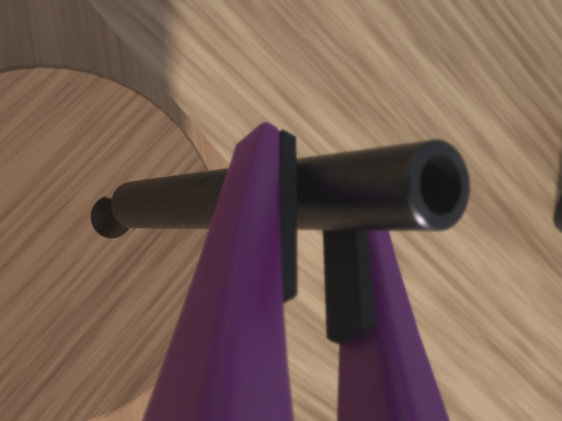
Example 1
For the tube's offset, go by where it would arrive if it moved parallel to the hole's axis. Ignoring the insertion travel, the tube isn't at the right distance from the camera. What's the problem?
It's too close to the camera.

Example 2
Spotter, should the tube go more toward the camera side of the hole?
No

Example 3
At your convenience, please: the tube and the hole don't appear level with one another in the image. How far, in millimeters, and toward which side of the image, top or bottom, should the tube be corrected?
Toward the bottom, 2.2 mm
